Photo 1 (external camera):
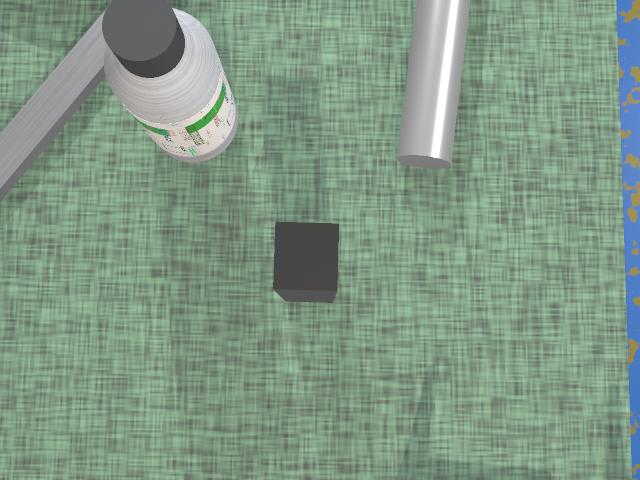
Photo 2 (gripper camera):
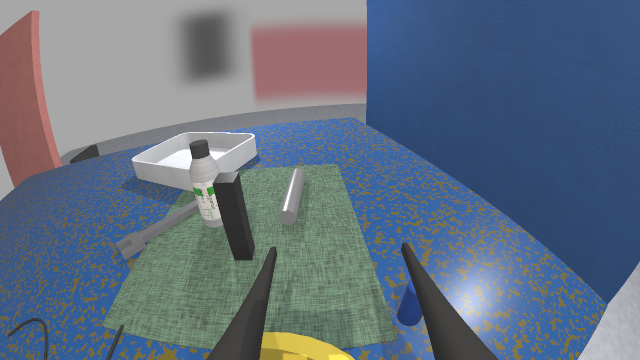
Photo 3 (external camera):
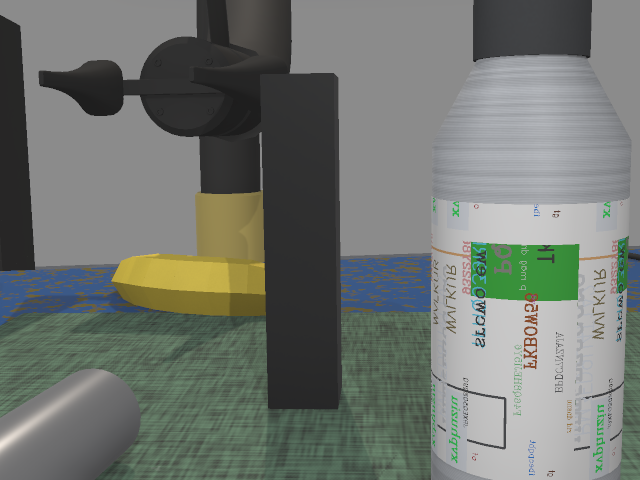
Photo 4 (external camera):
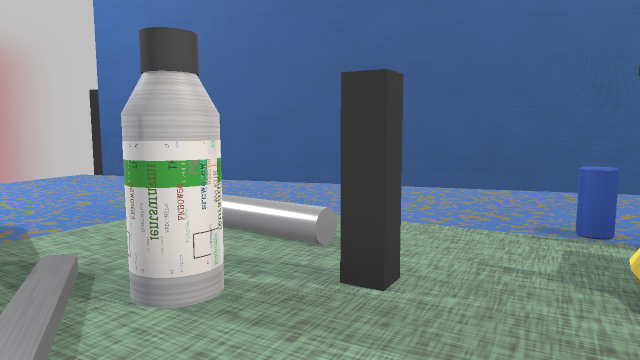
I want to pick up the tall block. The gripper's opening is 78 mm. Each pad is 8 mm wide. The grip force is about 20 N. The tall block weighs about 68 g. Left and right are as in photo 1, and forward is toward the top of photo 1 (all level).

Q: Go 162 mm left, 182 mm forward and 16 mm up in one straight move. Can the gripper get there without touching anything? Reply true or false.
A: true
